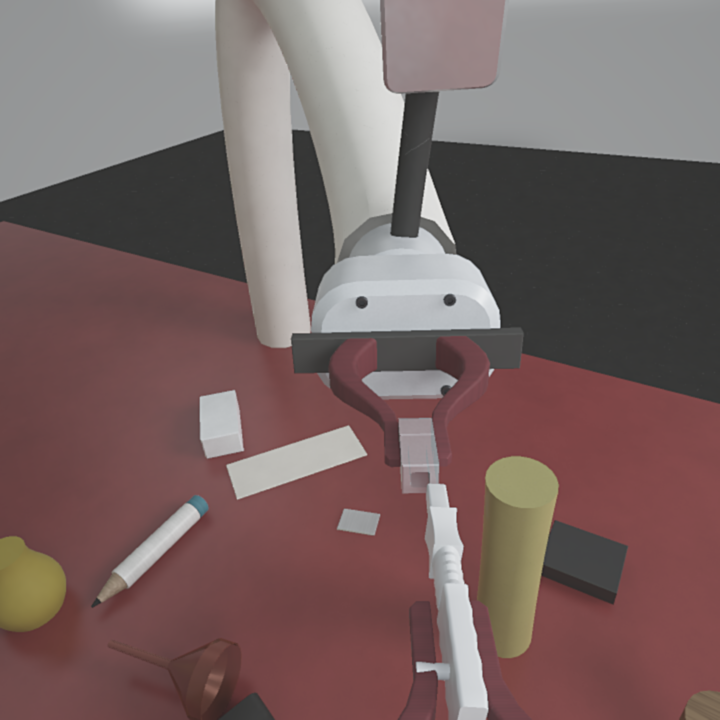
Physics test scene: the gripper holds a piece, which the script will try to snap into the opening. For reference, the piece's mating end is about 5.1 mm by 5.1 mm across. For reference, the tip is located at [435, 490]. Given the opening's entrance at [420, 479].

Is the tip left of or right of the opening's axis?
right
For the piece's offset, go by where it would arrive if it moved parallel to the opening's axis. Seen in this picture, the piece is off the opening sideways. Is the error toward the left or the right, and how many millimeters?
Toward the right, 3.8 mm
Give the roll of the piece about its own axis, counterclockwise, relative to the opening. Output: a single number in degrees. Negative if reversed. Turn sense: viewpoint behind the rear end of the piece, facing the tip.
-5.5
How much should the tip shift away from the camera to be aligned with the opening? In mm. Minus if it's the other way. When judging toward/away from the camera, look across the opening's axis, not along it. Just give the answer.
-4.3
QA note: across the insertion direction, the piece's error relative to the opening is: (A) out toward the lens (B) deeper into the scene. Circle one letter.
B
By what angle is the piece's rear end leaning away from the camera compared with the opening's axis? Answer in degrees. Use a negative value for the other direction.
0.0
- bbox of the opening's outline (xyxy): [410, 472, 430, 487]
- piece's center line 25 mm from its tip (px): [445, 559]
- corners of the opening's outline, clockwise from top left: [410, 472], [430, 472], [429, 487], [410, 487]
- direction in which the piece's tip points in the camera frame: [0.02, -0.46, 0.89]
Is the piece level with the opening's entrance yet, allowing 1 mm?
yes
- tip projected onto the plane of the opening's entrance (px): [435, 490]
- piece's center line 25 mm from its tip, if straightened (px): [445, 559]
